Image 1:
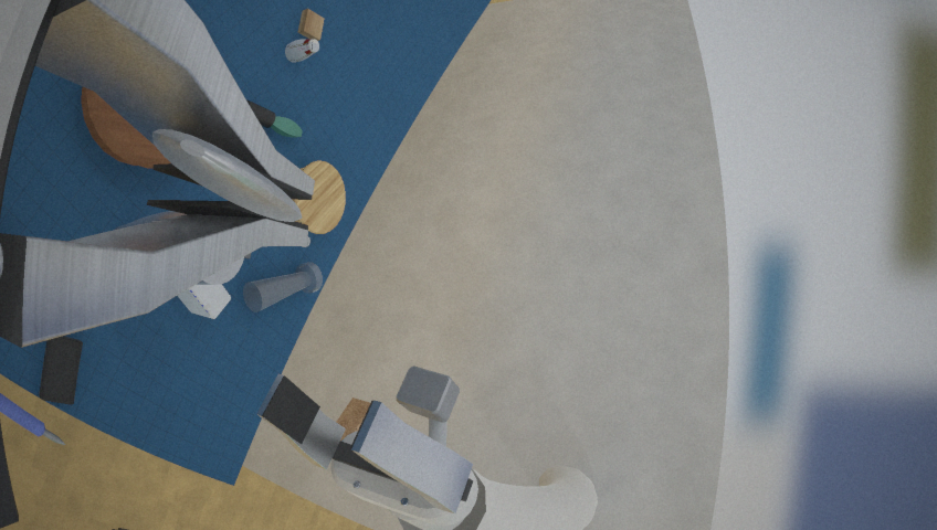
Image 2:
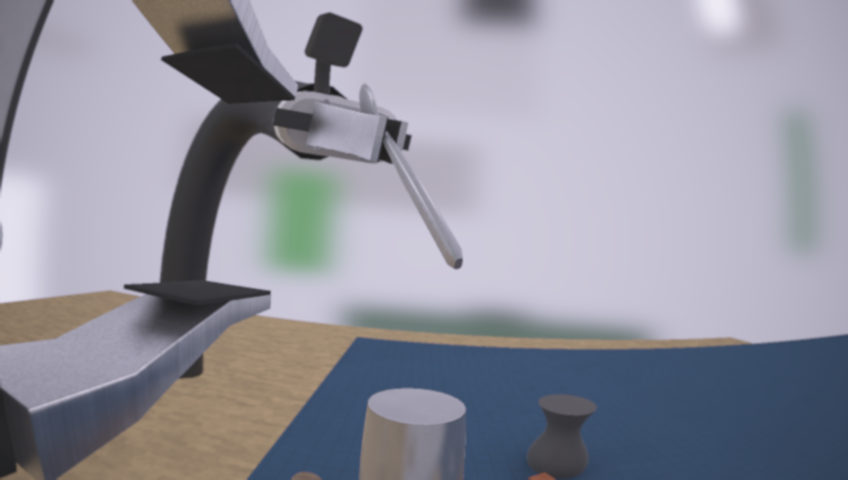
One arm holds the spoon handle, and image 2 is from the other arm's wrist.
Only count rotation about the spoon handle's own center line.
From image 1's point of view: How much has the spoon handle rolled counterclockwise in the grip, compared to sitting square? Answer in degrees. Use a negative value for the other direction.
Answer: -20
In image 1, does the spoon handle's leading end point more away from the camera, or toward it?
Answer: away
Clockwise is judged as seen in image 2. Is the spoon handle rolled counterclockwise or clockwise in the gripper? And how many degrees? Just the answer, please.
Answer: 20 degrees counterclockwise
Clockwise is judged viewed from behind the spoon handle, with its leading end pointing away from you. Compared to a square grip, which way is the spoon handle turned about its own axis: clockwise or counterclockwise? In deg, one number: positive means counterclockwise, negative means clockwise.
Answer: -20
